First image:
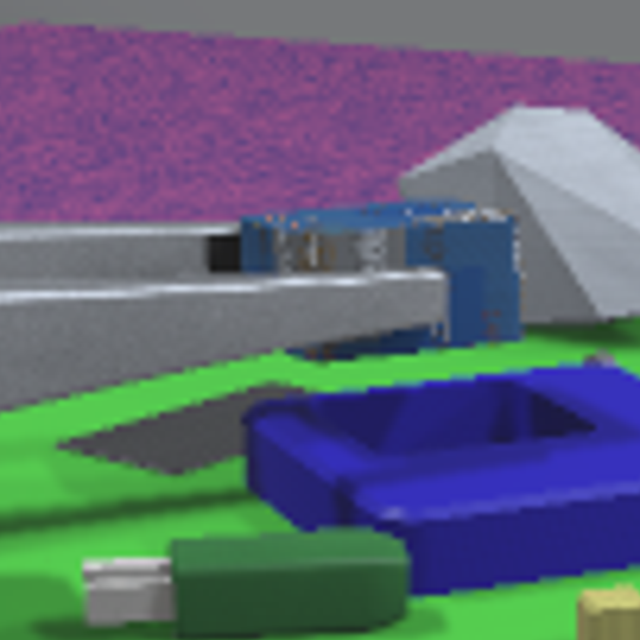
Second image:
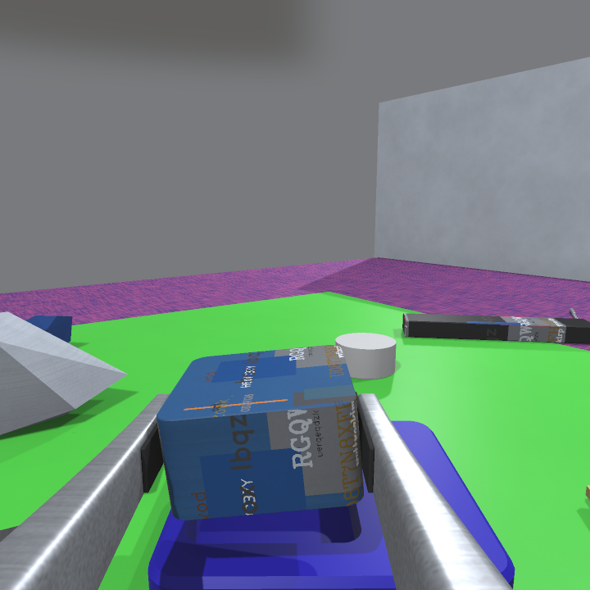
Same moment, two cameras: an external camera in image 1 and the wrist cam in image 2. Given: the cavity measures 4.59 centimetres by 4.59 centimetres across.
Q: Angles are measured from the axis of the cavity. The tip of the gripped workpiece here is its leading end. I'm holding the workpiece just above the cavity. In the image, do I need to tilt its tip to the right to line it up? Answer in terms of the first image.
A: No
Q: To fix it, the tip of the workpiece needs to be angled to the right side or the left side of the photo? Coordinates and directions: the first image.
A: It needs to be angled to the left side.
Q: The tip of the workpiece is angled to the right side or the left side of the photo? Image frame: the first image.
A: It is angled to the right side.
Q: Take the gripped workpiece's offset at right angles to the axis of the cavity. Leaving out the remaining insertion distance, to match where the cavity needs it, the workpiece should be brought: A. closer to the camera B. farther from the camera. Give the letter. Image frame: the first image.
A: B
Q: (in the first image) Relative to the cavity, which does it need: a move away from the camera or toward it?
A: away
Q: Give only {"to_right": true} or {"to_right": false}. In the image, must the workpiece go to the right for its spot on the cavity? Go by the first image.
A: {"to_right": true}
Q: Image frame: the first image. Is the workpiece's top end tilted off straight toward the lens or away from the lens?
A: Away from the lens, 5 degrees.
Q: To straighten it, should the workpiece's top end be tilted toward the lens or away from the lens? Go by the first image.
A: Toward the lens, 5 degrees.
